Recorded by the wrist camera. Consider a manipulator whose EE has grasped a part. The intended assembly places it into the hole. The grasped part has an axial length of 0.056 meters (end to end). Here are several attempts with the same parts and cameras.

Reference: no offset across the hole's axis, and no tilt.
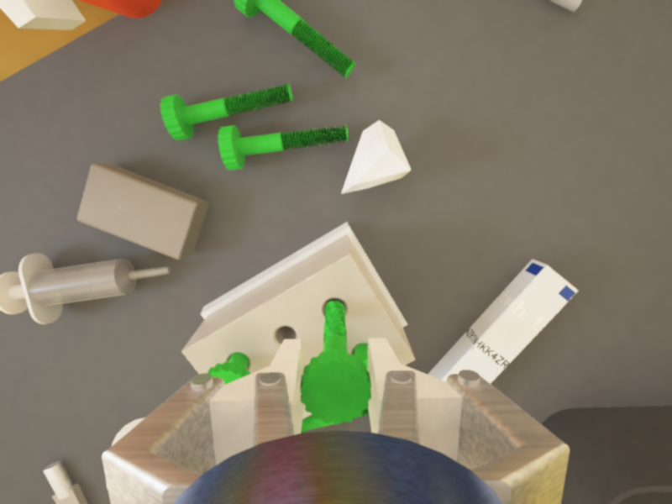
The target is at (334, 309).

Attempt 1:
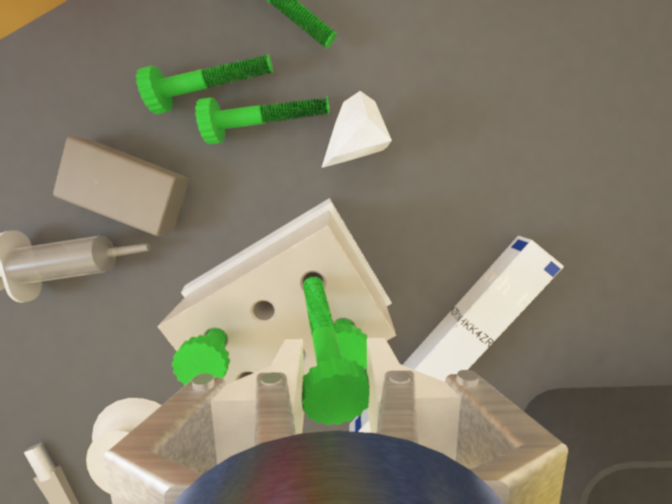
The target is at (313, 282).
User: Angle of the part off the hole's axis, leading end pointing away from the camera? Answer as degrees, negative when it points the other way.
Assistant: -12
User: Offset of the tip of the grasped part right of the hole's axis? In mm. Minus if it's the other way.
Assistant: 0.1
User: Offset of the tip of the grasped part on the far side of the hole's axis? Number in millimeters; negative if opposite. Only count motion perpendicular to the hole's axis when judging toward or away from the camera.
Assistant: 0.3
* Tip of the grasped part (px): (313, 285)
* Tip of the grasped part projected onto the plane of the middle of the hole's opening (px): (313, 283)
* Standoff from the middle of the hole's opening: 1.7 mm

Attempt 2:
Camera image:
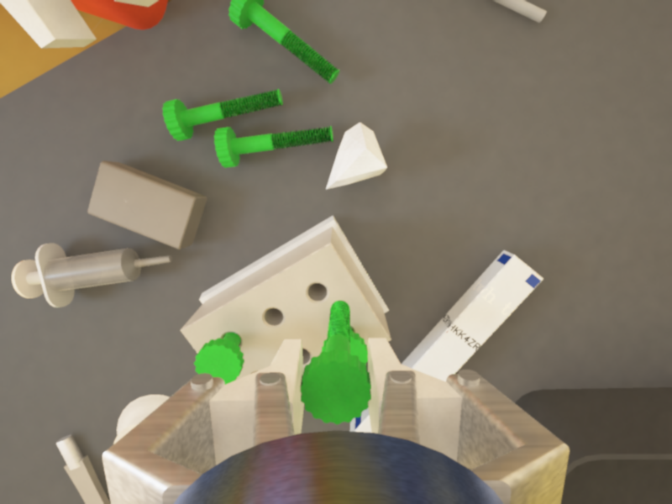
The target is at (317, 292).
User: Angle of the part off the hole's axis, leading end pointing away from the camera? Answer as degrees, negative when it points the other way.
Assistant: 0
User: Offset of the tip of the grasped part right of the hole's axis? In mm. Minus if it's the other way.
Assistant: 10.0
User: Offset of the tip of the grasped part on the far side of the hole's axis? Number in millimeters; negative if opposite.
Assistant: -0.8
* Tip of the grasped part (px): (340, 309)
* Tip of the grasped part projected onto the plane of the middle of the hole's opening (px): (340, 292)
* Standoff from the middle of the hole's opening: 18.1 mm

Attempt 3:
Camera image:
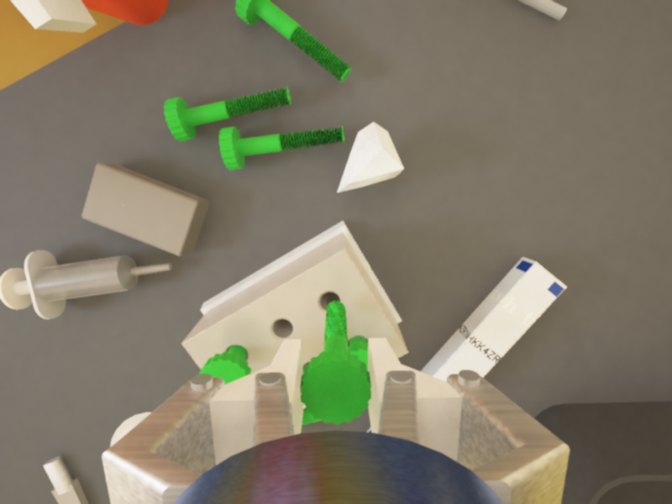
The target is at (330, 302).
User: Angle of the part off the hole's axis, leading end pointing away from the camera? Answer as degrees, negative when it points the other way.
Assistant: -1
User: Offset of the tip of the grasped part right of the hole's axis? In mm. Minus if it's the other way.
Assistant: 2.4
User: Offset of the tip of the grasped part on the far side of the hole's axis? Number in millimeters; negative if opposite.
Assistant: 0.8
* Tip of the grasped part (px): (336, 309)
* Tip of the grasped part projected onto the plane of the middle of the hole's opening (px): (335, 304)
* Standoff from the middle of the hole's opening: 6.0 mm

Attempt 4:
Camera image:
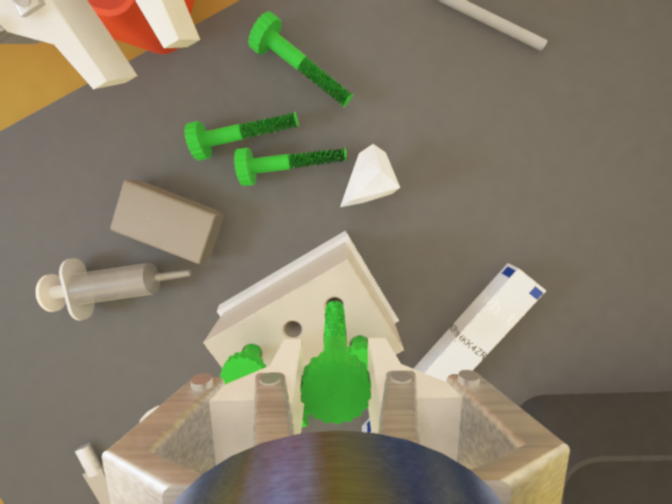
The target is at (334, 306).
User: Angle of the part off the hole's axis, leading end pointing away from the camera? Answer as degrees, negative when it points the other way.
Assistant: 0
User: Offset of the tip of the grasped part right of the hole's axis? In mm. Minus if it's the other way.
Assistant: 0.0
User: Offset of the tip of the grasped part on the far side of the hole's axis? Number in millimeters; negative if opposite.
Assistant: -9.3
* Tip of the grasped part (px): (334, 309)
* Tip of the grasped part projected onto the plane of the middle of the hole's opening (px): (334, 287)
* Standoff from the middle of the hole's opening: 25.9 mm

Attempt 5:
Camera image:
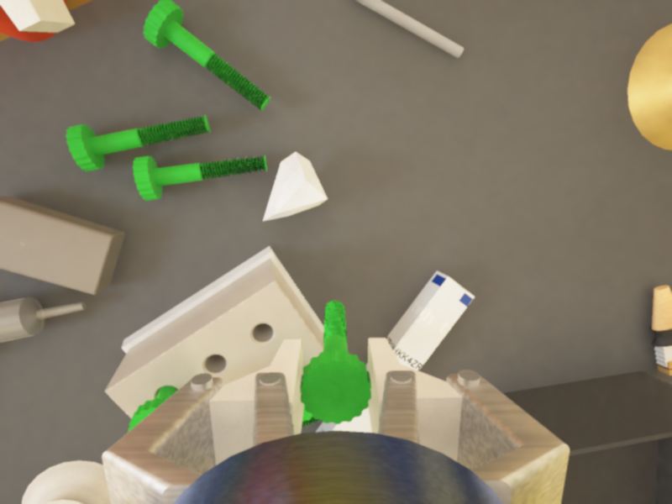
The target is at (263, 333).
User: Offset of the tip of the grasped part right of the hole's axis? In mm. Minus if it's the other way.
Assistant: 30.5
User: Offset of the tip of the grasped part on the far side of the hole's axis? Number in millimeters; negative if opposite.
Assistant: -5.6
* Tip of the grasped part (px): (334, 309)
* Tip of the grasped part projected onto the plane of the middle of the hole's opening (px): (329, 299)
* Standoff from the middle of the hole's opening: 10.8 mm

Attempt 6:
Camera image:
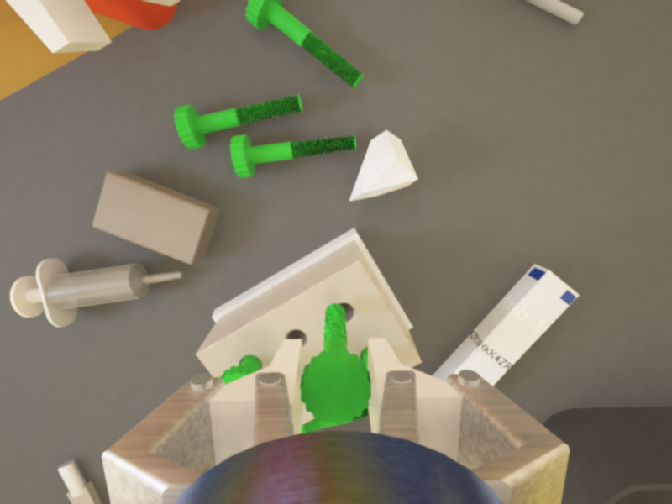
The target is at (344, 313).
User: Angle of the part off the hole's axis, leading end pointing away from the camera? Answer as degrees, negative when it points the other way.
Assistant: 2
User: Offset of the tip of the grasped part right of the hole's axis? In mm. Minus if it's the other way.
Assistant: -3.7
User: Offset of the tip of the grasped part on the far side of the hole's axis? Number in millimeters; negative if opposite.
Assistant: -2.9
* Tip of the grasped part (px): (334, 312)
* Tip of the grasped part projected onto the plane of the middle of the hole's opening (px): (334, 307)
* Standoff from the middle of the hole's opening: 4.9 mm

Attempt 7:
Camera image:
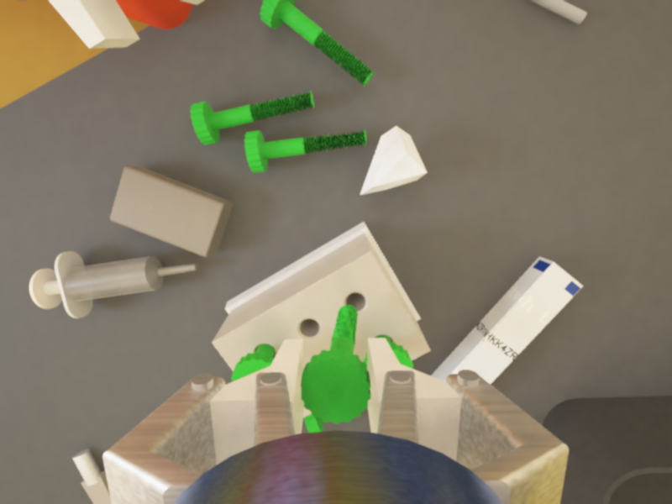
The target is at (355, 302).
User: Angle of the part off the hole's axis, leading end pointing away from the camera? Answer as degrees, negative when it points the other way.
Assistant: 3
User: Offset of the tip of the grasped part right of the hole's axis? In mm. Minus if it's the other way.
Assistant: -3.8
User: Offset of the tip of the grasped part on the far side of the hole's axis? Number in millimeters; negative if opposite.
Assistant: -0.5
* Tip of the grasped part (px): (348, 313)
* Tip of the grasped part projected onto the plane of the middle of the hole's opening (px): (347, 302)
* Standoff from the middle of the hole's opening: 11.3 mm
